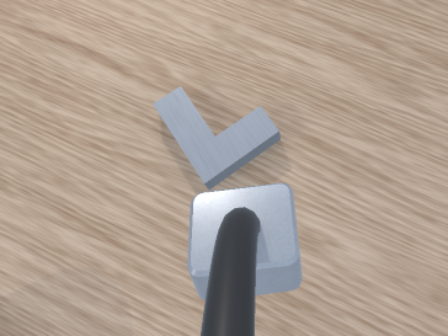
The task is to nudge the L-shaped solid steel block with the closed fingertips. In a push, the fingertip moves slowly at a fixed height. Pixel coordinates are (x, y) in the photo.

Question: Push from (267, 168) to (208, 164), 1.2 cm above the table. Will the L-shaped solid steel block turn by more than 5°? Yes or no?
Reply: Yes
